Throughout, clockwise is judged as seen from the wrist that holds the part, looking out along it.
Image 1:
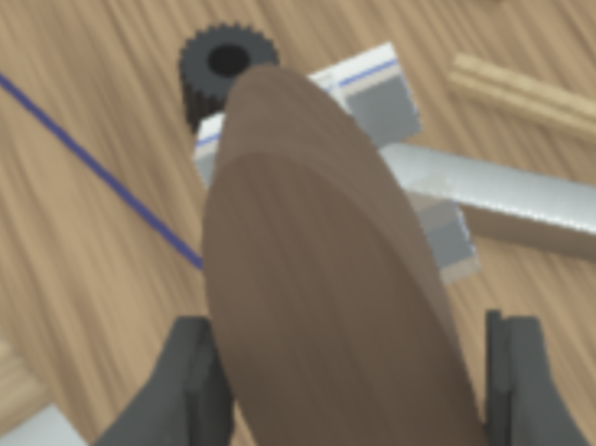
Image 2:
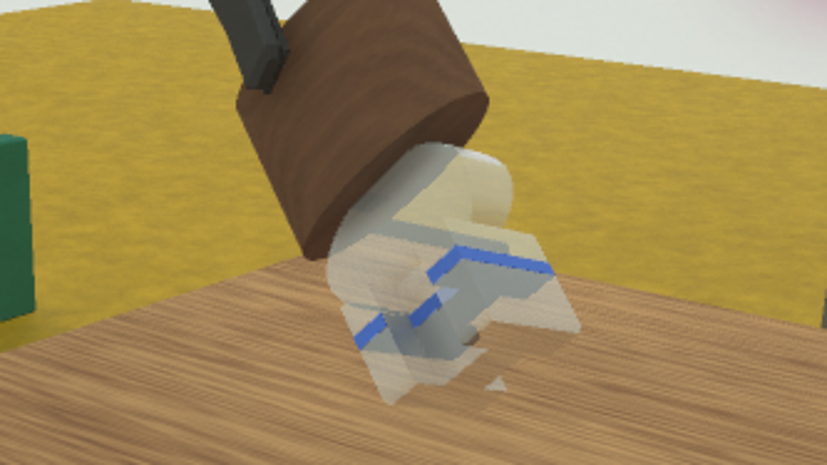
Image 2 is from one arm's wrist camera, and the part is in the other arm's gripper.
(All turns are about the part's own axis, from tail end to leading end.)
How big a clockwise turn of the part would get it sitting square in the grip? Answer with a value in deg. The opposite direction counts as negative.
22
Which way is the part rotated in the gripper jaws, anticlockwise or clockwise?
Anticlockwise
